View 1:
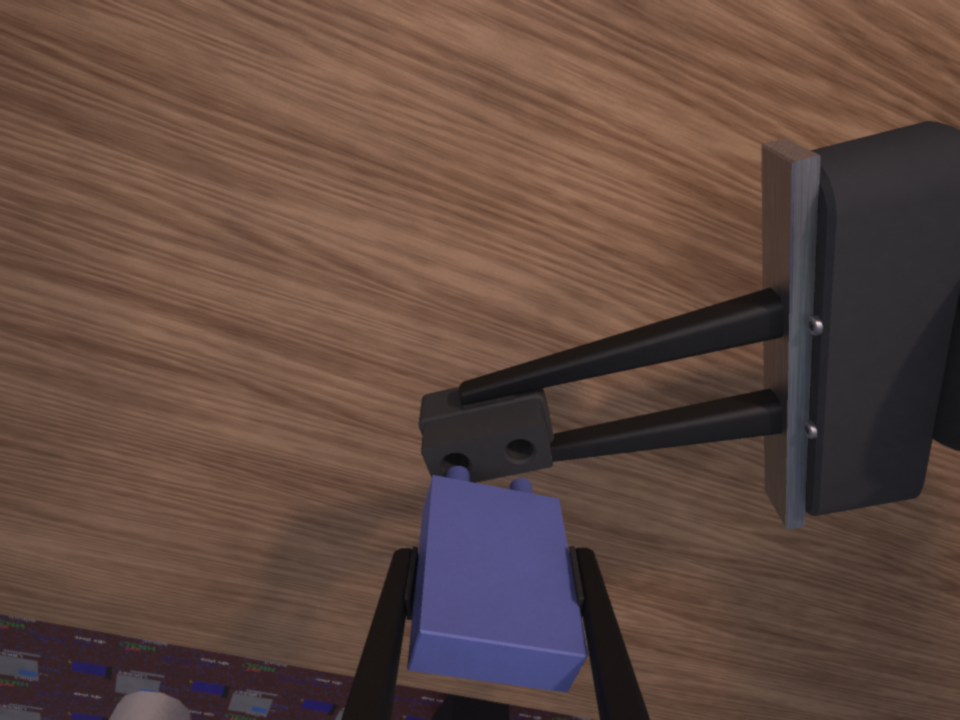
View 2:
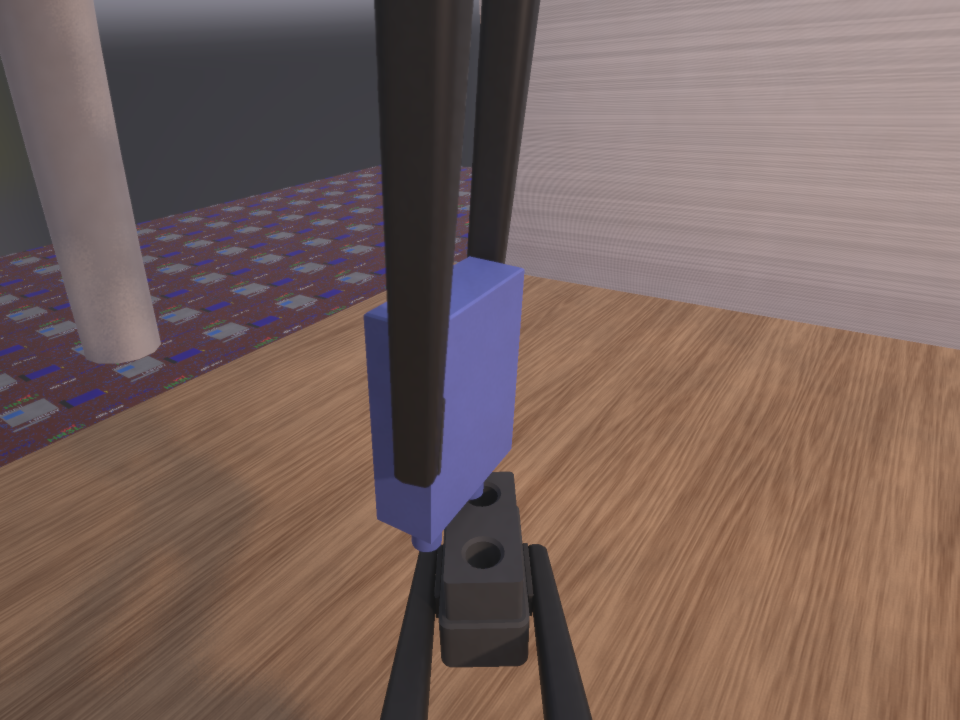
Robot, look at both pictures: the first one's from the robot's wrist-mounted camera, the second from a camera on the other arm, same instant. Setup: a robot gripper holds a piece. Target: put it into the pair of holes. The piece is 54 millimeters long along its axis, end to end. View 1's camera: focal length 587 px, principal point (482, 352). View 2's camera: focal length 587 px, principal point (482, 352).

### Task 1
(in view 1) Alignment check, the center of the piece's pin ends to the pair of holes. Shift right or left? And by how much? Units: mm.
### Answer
Left, 0.3 mm
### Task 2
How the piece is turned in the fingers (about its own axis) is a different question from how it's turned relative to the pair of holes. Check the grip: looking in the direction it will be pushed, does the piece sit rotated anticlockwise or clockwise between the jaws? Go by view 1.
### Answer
It sits rotated clockwise between the jaws.
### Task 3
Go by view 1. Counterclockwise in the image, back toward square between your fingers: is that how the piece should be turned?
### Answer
Yes
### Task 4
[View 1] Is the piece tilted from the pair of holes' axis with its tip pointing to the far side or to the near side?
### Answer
Far side
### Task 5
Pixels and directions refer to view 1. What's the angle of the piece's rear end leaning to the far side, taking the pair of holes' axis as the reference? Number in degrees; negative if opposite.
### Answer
-3
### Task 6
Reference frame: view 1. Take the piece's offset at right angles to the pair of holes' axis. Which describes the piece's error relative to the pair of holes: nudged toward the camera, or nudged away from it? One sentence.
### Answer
It's nudged away from the camera.
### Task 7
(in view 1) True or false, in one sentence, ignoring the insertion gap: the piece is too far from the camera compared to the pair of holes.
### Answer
True, it is too far from the camera.
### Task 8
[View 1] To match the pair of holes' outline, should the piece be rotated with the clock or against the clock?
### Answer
against
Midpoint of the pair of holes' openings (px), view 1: (487, 458)
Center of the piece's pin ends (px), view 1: (489, 479)
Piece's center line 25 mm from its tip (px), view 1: (492, 549)
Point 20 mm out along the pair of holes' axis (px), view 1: (489, 514)
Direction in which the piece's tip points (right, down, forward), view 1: [-0.02, -0.48, 0.87]
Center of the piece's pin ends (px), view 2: (449, 516)
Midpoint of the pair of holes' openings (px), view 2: (482, 521)
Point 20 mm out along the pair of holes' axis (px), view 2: (481, 446)
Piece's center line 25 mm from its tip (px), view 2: (450, 423)
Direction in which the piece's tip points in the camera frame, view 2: [-0.04, 0.88, 0.47]
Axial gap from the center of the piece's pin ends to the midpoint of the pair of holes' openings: 0.4 mm
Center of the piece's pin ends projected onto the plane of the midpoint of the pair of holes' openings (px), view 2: (449, 517)
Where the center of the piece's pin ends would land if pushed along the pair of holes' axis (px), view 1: (489, 478)
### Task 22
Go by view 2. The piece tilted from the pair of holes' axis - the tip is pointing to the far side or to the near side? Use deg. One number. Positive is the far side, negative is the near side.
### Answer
+1
